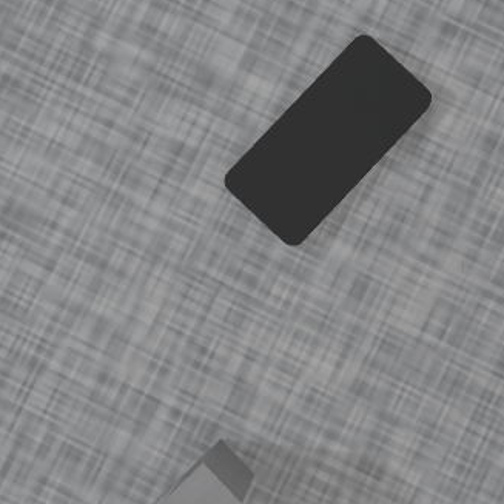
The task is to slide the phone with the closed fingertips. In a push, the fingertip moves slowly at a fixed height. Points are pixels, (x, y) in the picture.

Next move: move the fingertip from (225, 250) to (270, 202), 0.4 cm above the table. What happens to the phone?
It slides along with almost no turn.
